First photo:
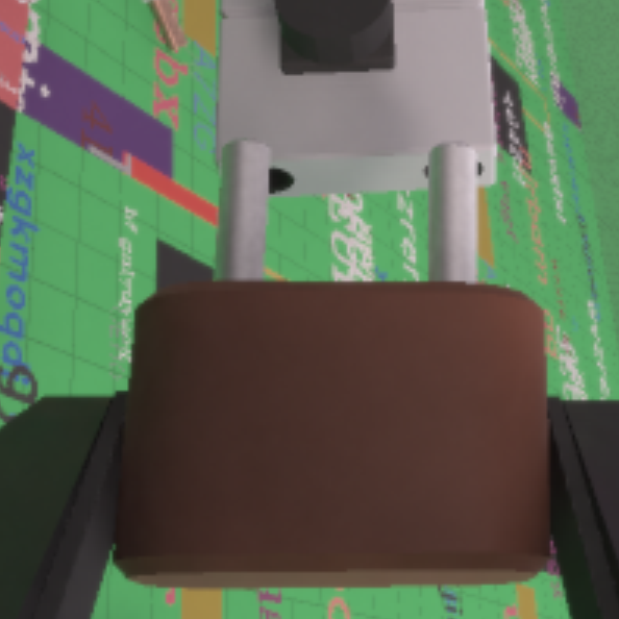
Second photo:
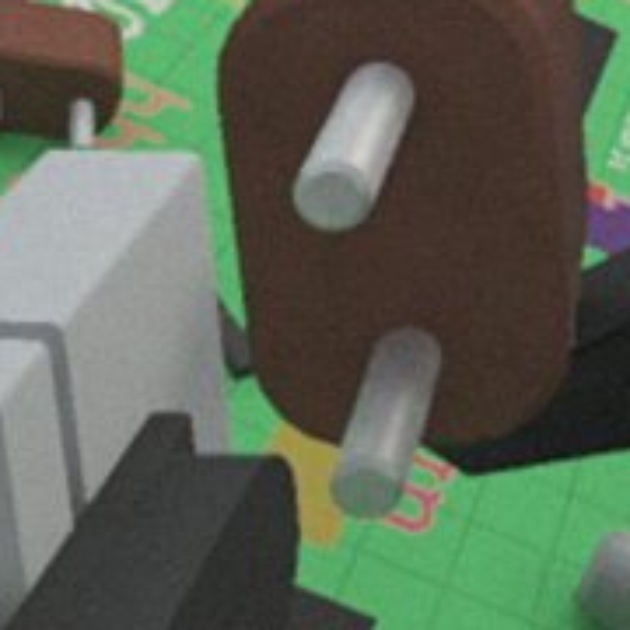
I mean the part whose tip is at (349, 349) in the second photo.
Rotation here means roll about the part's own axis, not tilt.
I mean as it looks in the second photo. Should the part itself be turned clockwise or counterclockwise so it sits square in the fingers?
counterclockwise
